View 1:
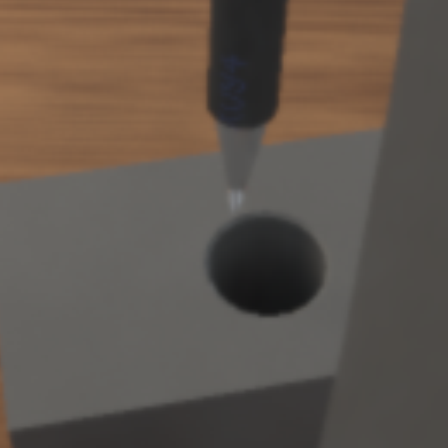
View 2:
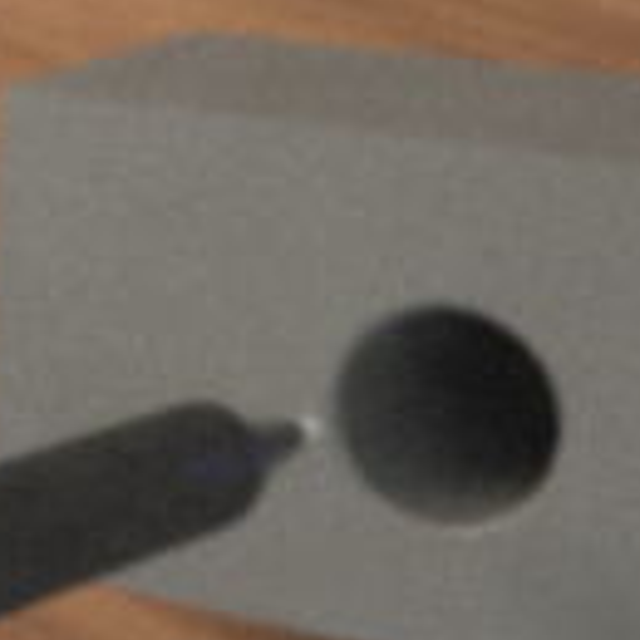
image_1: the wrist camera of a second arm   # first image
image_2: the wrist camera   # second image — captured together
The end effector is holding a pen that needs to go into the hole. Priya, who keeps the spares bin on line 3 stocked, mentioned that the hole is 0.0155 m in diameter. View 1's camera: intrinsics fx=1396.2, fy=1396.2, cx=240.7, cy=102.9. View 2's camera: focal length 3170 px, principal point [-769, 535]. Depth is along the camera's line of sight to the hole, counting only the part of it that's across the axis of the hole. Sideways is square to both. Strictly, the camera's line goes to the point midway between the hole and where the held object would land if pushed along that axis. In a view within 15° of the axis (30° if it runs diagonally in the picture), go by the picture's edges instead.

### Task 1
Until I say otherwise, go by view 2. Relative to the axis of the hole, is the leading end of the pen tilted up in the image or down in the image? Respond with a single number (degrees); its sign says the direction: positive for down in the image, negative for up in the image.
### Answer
+3

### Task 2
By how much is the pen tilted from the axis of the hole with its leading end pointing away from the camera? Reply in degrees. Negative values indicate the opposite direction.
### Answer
+5

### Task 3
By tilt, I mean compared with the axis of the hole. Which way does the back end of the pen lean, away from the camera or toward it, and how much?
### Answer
Toward the camera, 5 degrees.

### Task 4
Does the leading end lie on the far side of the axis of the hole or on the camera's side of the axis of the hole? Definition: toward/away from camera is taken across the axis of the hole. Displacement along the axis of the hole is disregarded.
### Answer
Far side

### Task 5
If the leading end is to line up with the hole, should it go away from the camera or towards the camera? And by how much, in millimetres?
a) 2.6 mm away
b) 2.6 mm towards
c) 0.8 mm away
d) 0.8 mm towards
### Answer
b

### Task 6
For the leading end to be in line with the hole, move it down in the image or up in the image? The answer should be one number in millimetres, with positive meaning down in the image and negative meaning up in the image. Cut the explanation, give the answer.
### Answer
+3.7

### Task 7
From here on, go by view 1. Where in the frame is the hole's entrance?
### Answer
[267, 263]

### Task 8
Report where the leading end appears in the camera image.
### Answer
[235, 209]

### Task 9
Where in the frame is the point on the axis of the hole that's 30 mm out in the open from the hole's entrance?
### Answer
[278, 117]

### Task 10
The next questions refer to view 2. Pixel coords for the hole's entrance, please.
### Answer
[444, 420]

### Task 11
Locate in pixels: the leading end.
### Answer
[314, 425]

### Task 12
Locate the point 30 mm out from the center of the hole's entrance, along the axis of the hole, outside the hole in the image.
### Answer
[247, 526]

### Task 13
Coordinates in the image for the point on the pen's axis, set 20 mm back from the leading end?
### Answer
[190, 470]

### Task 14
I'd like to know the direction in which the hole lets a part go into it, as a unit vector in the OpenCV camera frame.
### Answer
[0.67, -0.25, 0.70]

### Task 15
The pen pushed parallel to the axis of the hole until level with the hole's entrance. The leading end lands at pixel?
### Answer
[384, 389]

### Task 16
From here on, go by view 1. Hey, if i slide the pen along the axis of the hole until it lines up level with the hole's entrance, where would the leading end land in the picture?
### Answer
[233, 259]
